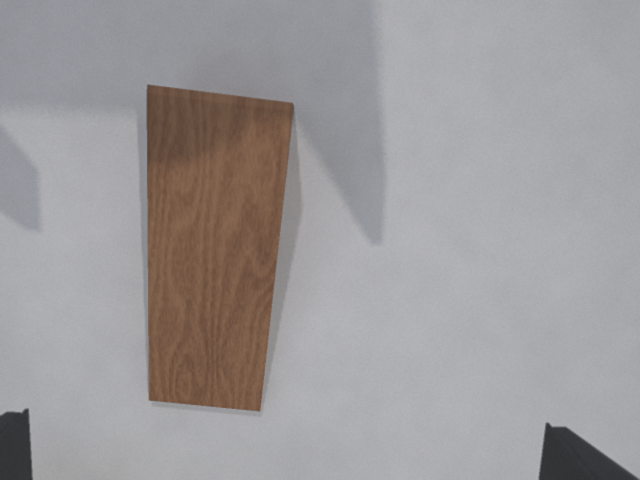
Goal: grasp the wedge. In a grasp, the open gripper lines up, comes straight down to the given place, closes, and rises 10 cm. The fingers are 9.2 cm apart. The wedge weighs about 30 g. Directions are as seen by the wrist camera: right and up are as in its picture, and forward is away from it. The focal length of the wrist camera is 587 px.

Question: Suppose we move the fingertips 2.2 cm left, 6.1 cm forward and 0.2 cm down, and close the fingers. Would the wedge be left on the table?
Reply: Yes.

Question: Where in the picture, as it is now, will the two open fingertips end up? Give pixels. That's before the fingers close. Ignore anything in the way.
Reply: (61, 384) and (384, 393)

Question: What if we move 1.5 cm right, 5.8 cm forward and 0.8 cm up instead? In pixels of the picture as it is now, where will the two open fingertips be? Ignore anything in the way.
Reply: (188, 349) and (515, 360)

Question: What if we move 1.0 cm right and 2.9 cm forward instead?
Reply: (140, 408) and (538, 419)

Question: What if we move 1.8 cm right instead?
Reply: (134, 454) and (639, 467)
